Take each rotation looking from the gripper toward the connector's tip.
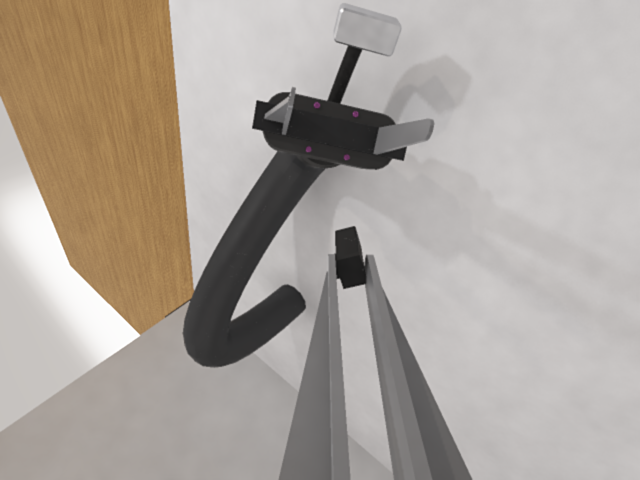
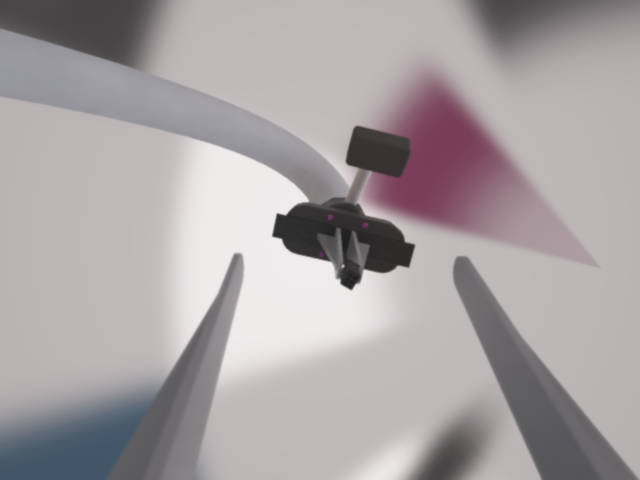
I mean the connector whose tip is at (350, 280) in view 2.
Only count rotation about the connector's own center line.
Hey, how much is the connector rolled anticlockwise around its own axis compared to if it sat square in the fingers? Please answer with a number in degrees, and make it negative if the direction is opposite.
17.6

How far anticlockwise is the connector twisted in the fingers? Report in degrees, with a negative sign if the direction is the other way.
17.6
